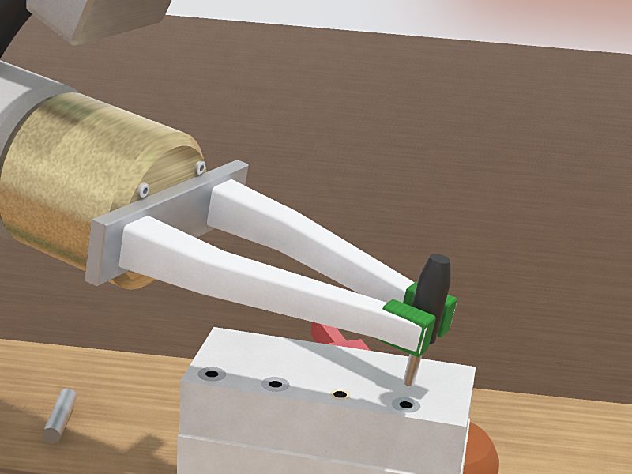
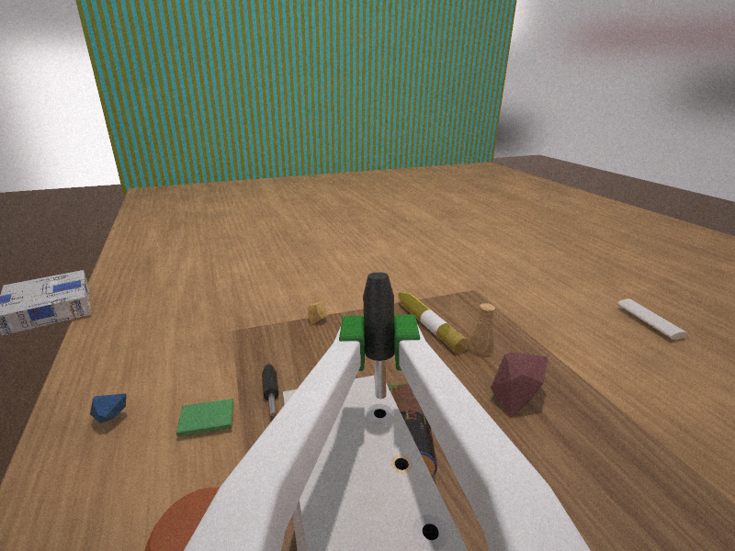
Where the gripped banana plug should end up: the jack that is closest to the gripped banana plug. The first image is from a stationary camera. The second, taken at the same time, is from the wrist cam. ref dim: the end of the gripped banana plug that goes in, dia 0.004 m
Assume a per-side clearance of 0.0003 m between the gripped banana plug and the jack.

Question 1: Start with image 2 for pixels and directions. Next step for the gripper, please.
Tilt the gripped banana plug's back end 3° right and 6° closer to the camera, pivoting on its tip. Then push it straight in.
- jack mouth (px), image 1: [406, 405]
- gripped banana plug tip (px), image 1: [408, 384]
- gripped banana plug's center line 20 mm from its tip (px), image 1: [421, 331]
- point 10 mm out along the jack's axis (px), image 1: [408, 378]
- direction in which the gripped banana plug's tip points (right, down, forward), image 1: [-0.18, 0.90, 0.40]
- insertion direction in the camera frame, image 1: [-0.06, 0.91, 0.40]
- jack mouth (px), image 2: [380, 413]
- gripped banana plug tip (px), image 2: [380, 396]
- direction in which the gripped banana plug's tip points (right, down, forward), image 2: [0.03, 0.94, 0.33]
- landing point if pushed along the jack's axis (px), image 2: [379, 413]
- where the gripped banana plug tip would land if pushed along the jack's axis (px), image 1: [406, 404]
